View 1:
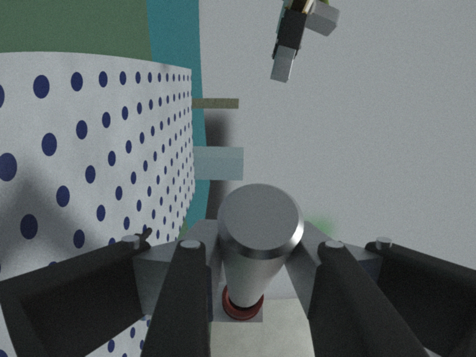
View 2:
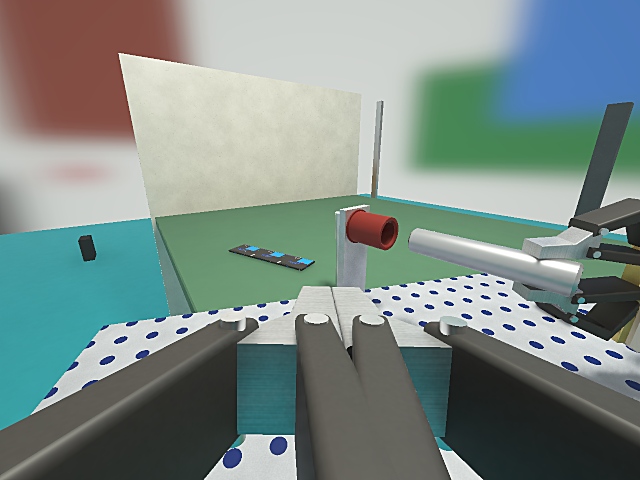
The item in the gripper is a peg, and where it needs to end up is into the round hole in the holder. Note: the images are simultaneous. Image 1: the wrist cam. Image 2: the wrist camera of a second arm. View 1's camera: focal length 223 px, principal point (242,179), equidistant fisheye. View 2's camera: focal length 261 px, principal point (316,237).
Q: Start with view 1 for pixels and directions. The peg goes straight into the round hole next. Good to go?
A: Yes. It's lined up and straight, so guide it straight in.

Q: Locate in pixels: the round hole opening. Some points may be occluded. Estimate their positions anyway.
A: (242,296)

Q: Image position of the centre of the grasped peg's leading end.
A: (244,292)

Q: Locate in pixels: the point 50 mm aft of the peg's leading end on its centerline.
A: (248,276)

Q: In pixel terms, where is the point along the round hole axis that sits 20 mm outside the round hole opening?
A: (243,293)

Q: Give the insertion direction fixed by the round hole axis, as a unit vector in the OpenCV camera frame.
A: [-0.03, 0.62, 0.78]

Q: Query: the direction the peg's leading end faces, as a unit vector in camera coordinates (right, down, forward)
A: [-0.03, 0.63, 0.78]

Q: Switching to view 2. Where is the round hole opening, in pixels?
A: (389,234)

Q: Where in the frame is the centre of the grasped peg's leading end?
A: (413,239)

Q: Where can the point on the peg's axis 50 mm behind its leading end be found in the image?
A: (469,253)

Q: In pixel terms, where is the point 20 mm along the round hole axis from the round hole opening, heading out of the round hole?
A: (406,238)

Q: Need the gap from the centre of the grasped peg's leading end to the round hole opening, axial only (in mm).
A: 26 mm

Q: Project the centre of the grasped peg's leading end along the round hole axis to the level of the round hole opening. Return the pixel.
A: (389,233)

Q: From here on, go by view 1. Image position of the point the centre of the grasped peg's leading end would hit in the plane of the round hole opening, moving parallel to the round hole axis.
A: (243,297)
